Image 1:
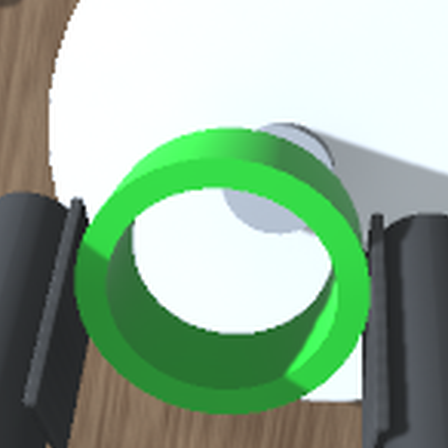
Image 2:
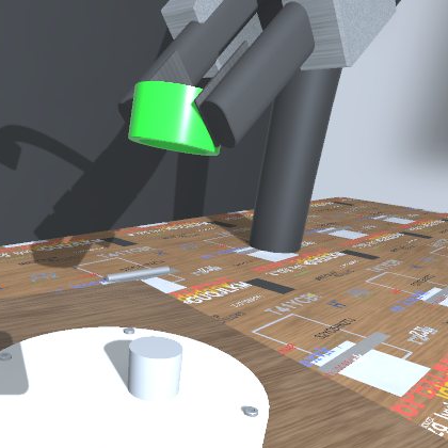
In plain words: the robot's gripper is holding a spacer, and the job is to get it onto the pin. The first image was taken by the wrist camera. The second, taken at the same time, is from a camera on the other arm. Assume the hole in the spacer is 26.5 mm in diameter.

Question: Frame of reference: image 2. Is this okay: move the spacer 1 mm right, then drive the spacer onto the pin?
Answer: Not yet. That move goes the wrong way. Swing the spacer's rear end 5.8 degrees left and 7.6 degrees towards the camera, pivoting on its leading end. Shift the spacer 1 mm left. Then push it straight on.
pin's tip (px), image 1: (277, 180)
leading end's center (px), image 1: (232, 246)
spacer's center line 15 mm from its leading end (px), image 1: (222, 287)
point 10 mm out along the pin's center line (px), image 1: (274, 185)
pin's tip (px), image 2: (156, 347)
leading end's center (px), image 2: (173, 147)
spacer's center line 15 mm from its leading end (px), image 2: (181, 101)
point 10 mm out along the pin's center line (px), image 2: (157, 326)
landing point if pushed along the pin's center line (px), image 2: (158, 347)
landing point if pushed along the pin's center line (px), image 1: (273, 183)
